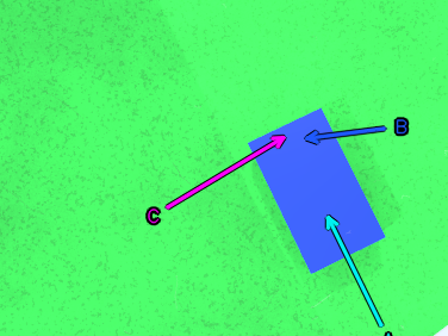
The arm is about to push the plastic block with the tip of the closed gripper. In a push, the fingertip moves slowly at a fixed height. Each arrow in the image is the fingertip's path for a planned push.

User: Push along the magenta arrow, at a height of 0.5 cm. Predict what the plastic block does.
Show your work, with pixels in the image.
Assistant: The push goes from (167, 207) to (283, 137).
In the image, it goes mostly right.
The center of mass is at (314, 191).
The push's line passes above the center of mass.
Pushing right, above the center of mass, turns it clockwise.
Answer: It slides, and turns clockwise by about 35° (seen from above).
